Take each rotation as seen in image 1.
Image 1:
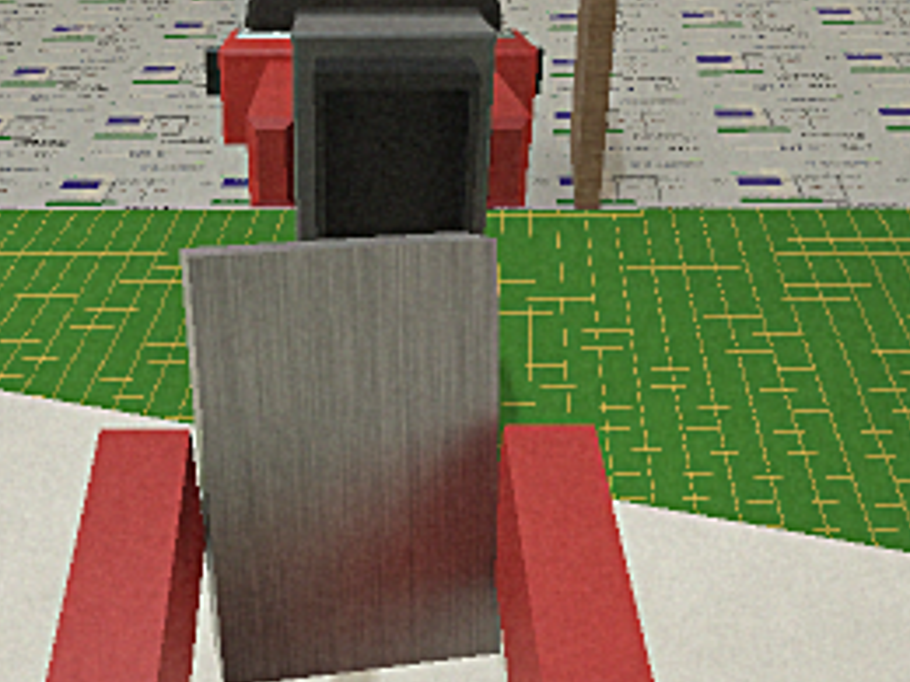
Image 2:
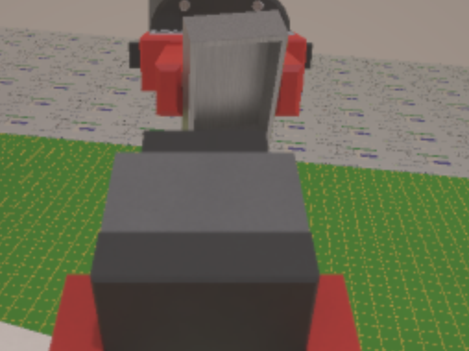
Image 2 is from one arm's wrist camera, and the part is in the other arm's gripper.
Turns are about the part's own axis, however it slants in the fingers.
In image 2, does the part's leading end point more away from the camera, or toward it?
Toward

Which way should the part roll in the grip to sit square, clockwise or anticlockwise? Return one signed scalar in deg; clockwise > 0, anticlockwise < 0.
2
